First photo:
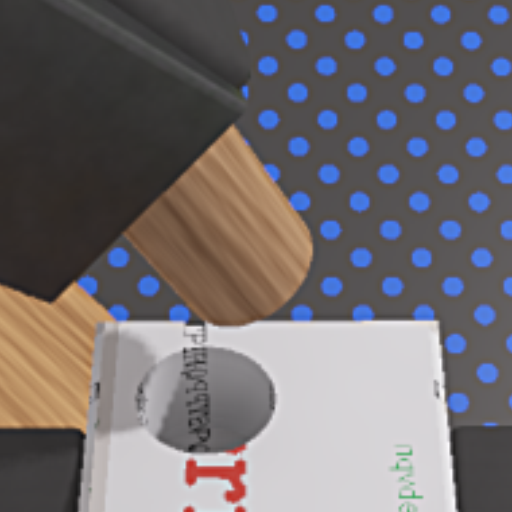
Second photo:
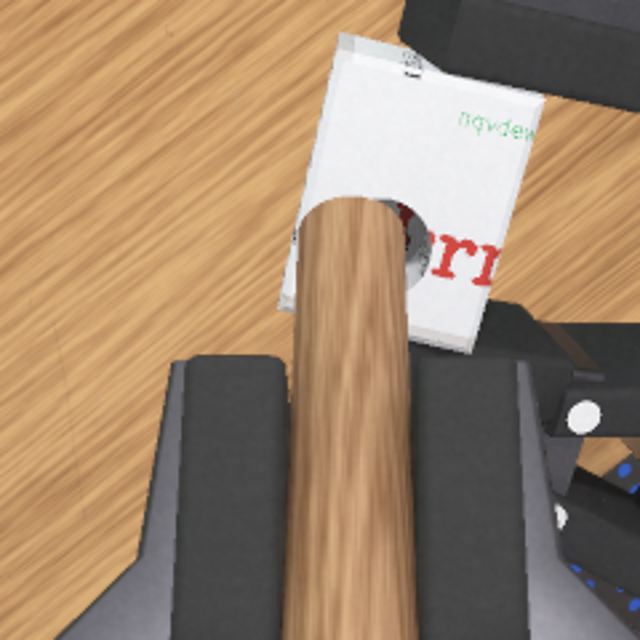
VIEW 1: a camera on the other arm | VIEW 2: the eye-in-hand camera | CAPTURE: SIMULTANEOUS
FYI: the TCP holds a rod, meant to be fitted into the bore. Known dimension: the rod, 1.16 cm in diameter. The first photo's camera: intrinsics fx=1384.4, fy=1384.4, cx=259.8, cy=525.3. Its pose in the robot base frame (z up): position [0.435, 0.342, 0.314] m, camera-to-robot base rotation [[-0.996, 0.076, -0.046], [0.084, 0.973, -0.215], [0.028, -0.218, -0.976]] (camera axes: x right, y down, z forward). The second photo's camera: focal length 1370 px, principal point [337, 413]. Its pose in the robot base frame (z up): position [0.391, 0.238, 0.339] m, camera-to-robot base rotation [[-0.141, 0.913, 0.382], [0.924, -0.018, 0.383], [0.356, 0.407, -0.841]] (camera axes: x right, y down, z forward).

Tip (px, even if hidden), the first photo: [251, 271]
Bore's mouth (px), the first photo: [206, 399]
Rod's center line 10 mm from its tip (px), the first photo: [193, 198]
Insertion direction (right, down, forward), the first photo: [0.01, 0.57, 0.82]
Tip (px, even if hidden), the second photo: [351, 232]
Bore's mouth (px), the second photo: [379, 249]
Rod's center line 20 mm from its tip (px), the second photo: [350, 369]
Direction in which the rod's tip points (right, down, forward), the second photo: [0.01, -0.76, 0.65]
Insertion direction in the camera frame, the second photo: [0.02, -0.38, 0.92]
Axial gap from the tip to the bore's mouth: 1.12 cm
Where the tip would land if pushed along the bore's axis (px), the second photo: [352, 207]
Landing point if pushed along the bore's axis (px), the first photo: [253, 362]
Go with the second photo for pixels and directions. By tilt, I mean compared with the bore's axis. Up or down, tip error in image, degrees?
Up 27°
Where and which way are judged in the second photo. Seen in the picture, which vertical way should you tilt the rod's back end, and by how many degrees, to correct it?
Up, 27°
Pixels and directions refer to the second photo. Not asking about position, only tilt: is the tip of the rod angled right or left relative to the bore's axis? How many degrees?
0°
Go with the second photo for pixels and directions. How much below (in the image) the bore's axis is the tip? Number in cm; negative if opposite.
-0.50
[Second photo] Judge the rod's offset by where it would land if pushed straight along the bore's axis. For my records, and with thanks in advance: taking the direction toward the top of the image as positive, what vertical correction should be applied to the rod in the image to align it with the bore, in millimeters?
-5.0 mm
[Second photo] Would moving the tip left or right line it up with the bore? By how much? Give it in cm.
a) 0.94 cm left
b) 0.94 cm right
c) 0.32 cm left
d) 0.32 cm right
d
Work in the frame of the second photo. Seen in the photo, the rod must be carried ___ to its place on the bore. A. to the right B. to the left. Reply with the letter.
A
